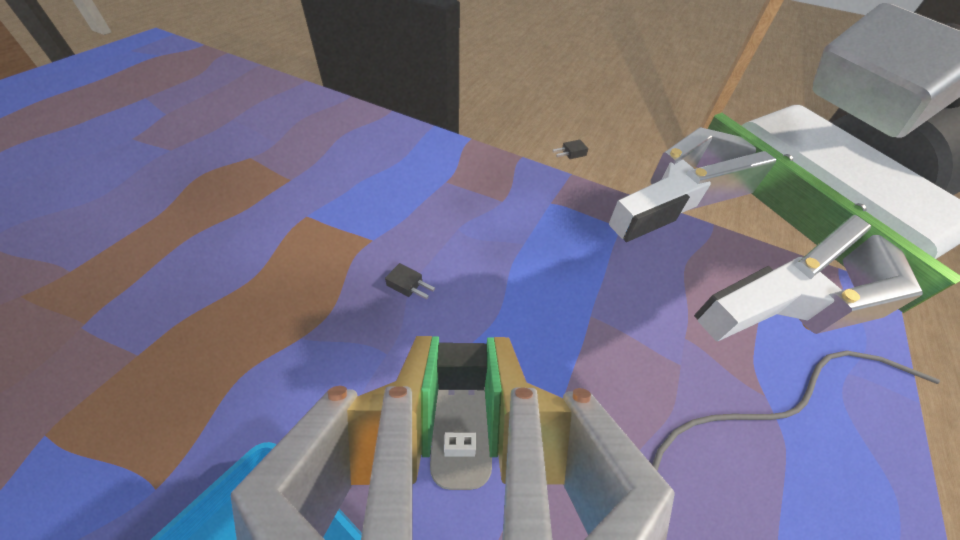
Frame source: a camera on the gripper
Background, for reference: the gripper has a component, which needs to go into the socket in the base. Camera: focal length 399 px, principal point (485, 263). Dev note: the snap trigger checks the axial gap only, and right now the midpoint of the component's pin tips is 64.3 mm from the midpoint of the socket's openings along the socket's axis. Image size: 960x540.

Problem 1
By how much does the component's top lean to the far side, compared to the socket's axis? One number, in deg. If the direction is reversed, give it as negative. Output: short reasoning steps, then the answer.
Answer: Tip at (461, 392)
30 mm back along its center line: (462, 359)
If it were straight, that would be at (462, 358)
The difference has a component of 0.6 px to the near side
At about 2.64 px/mm, that's 0.6 / 2.64 = 0.2 mm
Its top leans asin(0.2 / 30) = 0° that way
Final answer: 0

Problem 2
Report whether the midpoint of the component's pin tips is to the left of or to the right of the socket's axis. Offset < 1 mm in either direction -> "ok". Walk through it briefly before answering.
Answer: Tip at (461, 392), socket at (460, 440)
Gap along the axis ≈ 64.3 mm
Pushed straight in, it lands at (460, 439)
Its miss has a component of 0.1 px right
Scale that way ≈ 1.89 px/mm
Offset = 0.1 / 1.89 = 0.1 mm
Final answer: ok

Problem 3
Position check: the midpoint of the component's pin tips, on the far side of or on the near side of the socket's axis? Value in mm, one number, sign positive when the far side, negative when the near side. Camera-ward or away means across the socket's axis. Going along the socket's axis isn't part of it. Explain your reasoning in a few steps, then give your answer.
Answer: Tip at (461, 392), socket at (460, 440)
Gap along the axis ≈ 64.3 mm
Pushed straight in, it lands at (460, 439)
Its miss has a component of 1.2 px to the far side
Scale that way ≈ 1.98 px/mm
Offset = 1.2 / 1.98 = 0.6 mm
Final answer: 0.6

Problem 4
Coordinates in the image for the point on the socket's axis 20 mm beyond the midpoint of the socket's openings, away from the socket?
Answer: (460, 428)

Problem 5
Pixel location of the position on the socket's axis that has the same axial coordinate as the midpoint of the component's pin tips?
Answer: (461, 393)
